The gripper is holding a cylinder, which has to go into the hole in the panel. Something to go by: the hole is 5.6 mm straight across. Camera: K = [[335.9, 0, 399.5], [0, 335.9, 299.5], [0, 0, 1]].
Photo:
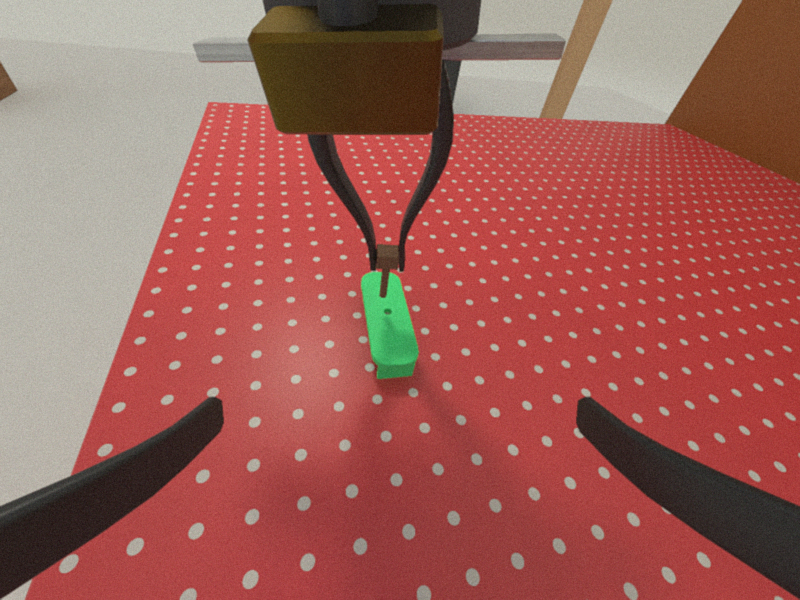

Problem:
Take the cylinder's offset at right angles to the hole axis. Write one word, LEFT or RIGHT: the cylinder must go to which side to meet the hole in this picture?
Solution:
RIGHT
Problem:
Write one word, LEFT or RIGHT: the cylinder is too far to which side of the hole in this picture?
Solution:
LEFT
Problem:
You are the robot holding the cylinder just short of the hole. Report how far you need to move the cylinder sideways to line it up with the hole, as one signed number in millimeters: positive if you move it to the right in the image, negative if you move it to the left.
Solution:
+5 mm
